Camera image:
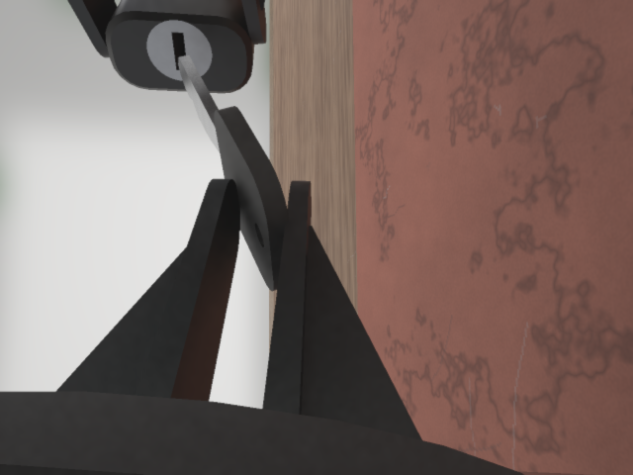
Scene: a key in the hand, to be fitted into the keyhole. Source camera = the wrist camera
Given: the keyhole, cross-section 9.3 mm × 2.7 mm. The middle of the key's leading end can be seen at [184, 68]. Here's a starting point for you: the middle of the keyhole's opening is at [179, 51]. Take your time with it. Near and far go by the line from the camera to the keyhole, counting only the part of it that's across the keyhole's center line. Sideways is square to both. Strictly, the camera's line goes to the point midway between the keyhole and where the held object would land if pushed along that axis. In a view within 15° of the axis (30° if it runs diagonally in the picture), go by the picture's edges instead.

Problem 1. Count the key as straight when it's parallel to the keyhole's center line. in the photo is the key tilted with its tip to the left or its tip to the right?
left

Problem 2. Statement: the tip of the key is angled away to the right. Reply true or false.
false

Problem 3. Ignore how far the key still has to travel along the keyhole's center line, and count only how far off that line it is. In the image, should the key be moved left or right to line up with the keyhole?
Left

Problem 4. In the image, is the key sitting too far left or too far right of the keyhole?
Right

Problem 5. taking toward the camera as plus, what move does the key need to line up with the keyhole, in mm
-1.7 mm

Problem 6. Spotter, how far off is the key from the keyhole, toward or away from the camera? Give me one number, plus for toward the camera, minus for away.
+1.7 mm
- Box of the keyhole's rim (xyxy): [171, 31, 187, 70]
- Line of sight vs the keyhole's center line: 29 degrees
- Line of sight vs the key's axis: 30 degrees
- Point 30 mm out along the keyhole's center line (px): [157, 126]
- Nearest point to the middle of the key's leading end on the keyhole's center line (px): [173, 71]
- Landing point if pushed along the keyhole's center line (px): [189, 48]
